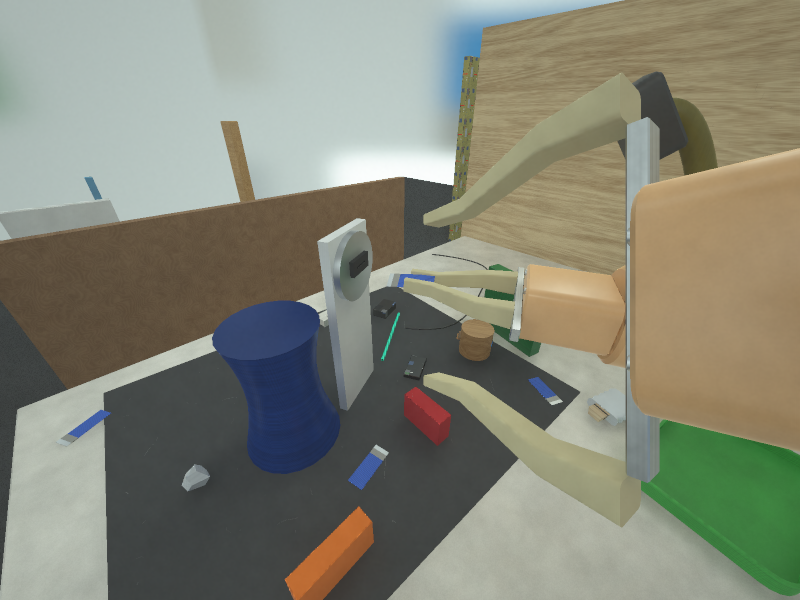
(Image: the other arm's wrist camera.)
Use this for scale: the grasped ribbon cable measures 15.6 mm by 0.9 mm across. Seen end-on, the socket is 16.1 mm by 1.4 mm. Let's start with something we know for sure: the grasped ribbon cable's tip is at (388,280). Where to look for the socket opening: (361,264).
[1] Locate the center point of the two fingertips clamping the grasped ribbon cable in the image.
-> (408,279)

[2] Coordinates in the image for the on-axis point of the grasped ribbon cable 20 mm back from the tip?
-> (409,280)

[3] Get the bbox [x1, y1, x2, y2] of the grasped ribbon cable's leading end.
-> [386, 273, 390, 286]

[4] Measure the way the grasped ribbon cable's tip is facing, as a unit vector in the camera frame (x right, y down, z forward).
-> [-0.97, -0.05, 0.26]

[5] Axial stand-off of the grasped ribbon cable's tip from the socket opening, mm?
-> 27 mm

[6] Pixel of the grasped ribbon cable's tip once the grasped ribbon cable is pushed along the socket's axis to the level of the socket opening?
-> (361,275)

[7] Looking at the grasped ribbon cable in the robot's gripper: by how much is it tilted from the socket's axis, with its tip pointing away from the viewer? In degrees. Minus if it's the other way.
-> -3.0

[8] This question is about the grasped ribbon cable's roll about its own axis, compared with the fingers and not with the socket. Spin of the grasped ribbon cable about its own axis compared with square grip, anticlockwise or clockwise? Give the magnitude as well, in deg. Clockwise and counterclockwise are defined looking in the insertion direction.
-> Hard to tell from this view: somewhere between 5.0 deg anticlockwise and 33.0 deg anticlockwise. I'd look again from closer, or from another side.

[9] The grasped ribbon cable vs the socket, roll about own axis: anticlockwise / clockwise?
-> Anticlockwise

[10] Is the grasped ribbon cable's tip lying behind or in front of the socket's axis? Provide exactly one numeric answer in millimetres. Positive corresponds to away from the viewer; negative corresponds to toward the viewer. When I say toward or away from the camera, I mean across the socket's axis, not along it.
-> 5

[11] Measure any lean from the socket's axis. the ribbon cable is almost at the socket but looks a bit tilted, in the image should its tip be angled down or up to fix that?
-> its tip should be angled up.

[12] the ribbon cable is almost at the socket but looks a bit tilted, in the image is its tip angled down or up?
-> its tip is angled down.
